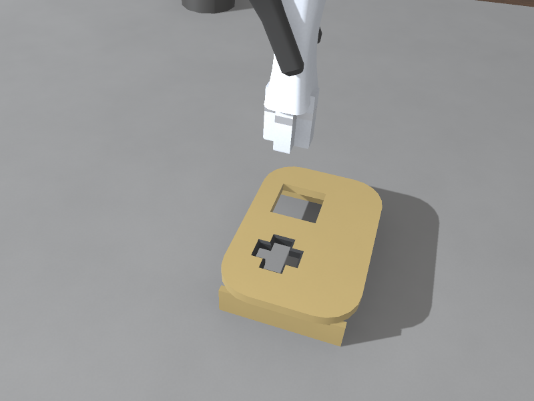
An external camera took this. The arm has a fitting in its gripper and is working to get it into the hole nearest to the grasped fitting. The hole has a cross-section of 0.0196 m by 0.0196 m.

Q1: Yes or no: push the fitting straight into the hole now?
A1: Yes. It's lined up and straight, so guide it straight in.
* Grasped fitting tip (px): (287, 139)
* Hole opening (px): (277, 253)
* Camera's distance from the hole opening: 22.5 cm
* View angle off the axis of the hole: 42.0°
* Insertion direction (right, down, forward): [-0.05, 0.74, 0.67]
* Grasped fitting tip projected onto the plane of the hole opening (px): (277, 253)
